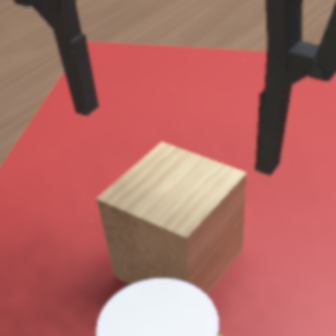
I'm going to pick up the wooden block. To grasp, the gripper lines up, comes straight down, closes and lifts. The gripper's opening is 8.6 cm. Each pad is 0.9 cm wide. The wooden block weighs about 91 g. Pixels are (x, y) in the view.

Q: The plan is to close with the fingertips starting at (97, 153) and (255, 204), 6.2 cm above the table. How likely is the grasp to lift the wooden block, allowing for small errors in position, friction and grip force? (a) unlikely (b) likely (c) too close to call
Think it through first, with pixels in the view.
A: Way in: clear.
Between the pads: nothing. They close 0.6 cm short of it.
Answer: a
